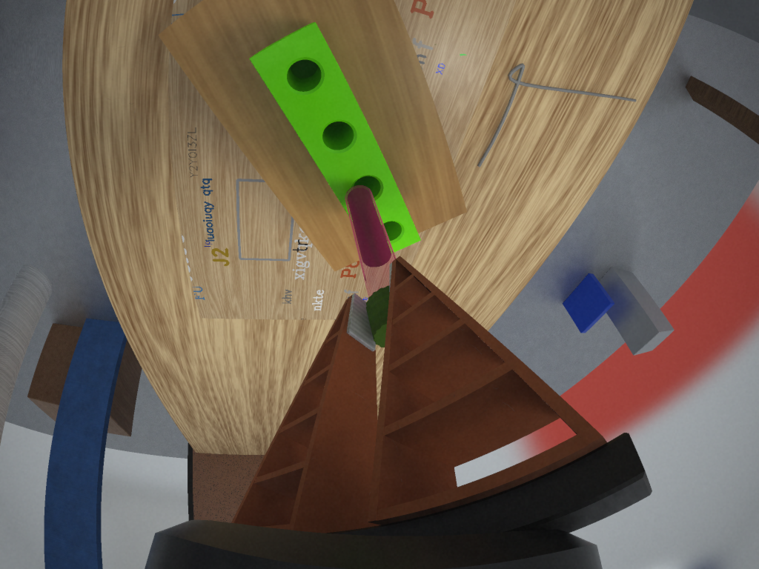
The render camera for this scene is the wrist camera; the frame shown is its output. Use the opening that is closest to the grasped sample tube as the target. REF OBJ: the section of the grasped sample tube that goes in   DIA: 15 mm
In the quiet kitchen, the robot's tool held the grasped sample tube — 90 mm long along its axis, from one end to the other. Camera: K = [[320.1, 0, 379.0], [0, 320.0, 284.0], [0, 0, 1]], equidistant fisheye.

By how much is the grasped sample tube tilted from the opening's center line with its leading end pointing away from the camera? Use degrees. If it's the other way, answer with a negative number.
0
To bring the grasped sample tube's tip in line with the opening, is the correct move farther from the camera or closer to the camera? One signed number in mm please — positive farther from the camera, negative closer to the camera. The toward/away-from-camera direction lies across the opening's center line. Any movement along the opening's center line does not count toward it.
-0.2
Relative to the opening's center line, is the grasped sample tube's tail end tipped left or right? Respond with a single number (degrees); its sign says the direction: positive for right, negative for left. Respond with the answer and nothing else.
0
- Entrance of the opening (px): x=367, y=189
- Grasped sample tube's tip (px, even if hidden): x=358, y=196
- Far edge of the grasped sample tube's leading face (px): x=361, y=205
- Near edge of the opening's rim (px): x=363, y=177
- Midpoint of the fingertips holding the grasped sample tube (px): x=383, y=288
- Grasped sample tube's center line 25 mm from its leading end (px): x=366, y=222
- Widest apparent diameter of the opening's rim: 28 px
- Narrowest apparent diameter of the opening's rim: 24 px
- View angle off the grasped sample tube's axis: 32°
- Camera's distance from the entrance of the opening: 17.8 cm
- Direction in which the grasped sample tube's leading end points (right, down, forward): [-0.21, -0.72, 0.66]
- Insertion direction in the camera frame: [-0.21, -0.72, 0.66]
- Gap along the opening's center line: 3.4 mm
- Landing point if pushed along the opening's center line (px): x=357, y=193
